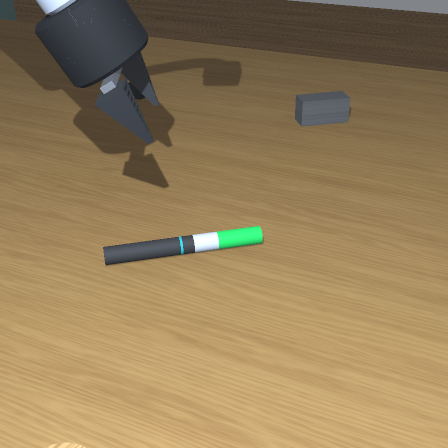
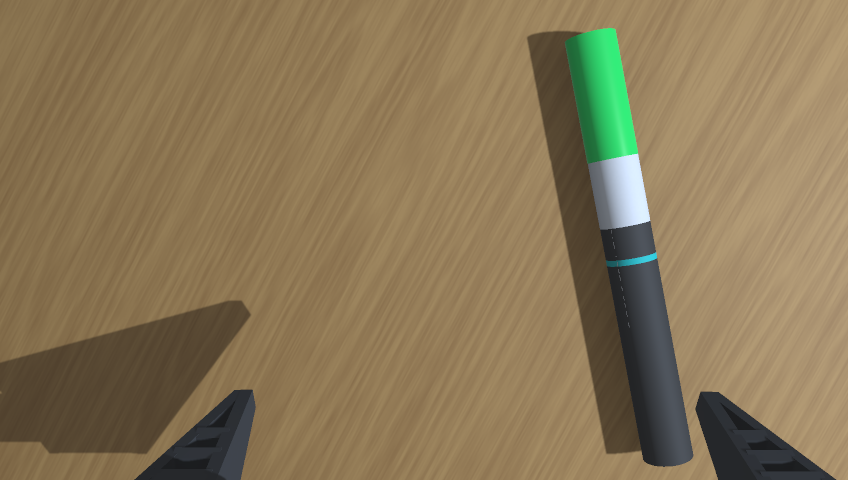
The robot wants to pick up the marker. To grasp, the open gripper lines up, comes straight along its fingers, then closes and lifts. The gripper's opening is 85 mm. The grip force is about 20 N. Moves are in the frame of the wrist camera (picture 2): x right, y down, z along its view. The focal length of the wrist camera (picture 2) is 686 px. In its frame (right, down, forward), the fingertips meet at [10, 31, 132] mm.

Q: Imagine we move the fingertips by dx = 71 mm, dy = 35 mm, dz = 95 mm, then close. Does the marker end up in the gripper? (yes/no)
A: yes
